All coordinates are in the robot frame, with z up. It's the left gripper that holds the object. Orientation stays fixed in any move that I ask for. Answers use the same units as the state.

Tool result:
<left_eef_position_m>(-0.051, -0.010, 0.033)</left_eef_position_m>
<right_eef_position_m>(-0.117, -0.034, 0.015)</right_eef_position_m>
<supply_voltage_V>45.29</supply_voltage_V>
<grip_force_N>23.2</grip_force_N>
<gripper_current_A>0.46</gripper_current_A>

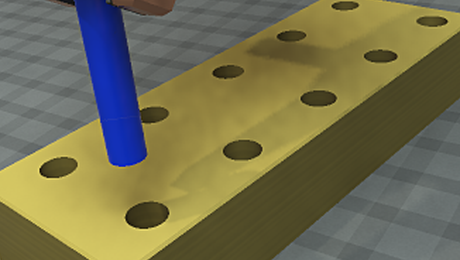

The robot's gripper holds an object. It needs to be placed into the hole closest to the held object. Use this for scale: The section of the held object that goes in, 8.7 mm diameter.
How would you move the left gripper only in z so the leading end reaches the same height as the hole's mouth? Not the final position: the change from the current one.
(0.000, 0.000, -0.017)

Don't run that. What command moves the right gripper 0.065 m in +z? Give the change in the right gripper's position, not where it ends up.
(0.000, 0.000, 0.065)
